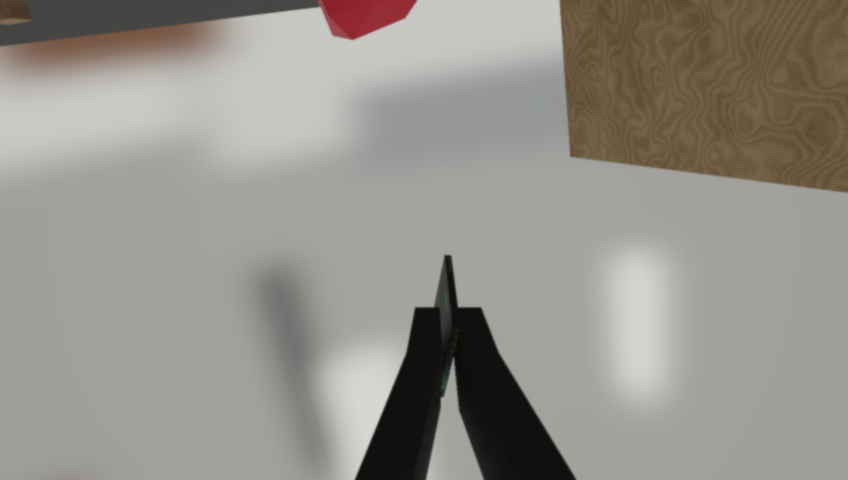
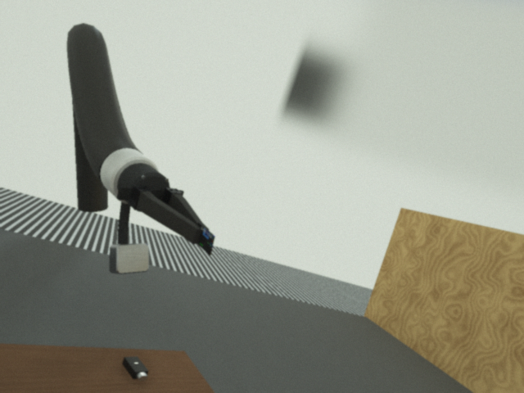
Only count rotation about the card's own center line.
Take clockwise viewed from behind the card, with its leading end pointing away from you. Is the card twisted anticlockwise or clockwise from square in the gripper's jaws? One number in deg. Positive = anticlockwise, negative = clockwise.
-8
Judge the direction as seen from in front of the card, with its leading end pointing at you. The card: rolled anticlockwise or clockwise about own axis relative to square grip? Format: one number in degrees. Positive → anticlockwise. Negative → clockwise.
8
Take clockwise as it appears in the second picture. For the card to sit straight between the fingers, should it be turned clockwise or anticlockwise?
clockwise
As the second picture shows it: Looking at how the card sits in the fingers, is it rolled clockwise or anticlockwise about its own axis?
anticlockwise
